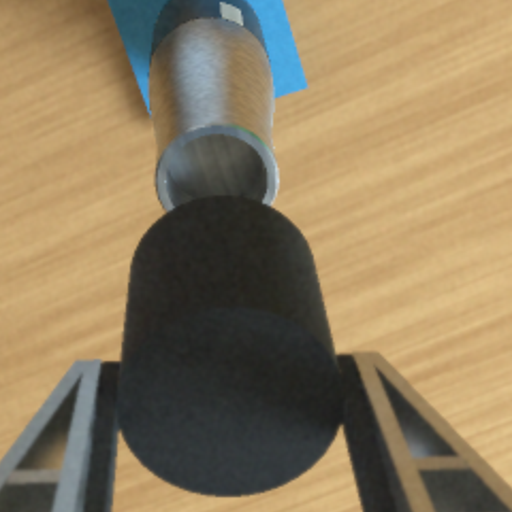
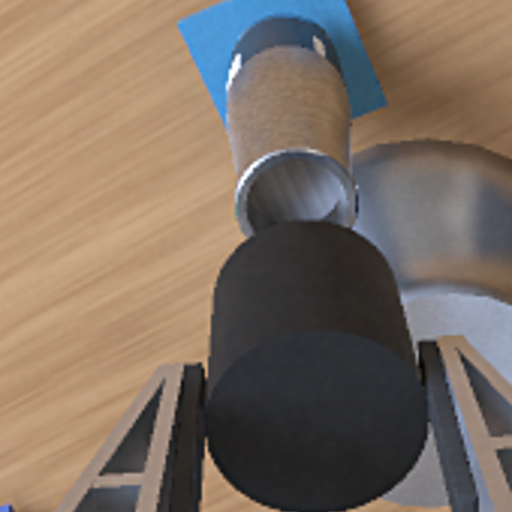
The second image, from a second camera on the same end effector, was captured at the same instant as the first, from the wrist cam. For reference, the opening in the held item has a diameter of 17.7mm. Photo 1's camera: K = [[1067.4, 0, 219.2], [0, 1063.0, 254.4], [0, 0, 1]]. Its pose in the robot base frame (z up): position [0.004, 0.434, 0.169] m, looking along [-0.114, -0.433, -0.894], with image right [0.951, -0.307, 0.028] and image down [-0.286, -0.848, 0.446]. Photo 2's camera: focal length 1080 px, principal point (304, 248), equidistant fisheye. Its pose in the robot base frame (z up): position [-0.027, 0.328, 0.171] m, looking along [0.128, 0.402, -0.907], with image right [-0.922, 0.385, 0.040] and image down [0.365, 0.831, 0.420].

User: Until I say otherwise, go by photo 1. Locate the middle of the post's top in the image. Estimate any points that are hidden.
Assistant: (217, 182)

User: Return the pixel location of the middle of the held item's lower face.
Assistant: (222, 279)

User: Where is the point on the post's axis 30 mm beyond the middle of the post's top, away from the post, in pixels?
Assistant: (223, 287)

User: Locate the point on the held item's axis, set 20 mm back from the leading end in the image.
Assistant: (228, 379)

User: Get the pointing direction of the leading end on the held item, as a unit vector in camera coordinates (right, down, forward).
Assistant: [-0.03, -0.45, 0.89]

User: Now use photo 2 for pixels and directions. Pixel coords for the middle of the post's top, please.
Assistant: (296, 206)

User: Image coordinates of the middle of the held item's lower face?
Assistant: (305, 303)

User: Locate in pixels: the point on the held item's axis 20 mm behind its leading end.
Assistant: (315, 401)

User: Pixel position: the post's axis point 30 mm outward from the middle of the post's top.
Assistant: (305, 312)

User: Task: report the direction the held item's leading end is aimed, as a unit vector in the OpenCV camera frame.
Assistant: [-0.04, -0.42, 0.91]

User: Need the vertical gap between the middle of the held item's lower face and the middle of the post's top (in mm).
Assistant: 28 mm

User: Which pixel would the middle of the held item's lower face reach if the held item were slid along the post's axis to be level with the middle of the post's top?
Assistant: (297, 206)

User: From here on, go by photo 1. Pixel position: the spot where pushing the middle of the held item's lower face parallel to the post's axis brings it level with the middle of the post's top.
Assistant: (216, 182)

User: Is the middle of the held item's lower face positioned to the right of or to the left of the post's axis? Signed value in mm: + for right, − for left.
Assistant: 0

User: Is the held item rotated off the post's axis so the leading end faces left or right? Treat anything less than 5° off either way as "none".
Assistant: none

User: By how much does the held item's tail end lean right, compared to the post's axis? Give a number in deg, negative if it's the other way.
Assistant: 0

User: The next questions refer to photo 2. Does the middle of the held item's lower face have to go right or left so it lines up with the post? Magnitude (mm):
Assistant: 0 mm
